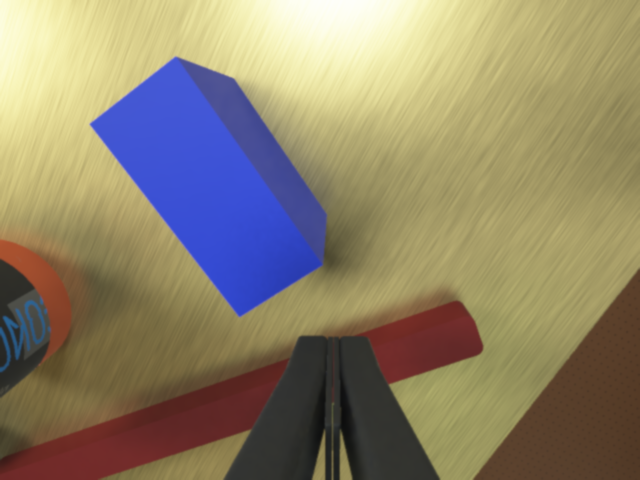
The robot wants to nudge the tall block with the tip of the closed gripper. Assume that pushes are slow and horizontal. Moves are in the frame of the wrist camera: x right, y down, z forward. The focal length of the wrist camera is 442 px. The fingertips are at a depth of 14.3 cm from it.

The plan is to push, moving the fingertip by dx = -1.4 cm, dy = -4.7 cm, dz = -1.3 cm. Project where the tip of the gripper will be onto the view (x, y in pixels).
(288, 217)

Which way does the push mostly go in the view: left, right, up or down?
up

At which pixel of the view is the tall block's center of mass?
(236, 180)

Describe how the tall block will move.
It slides, and turns counterclockwise by about 10° (seen from above).
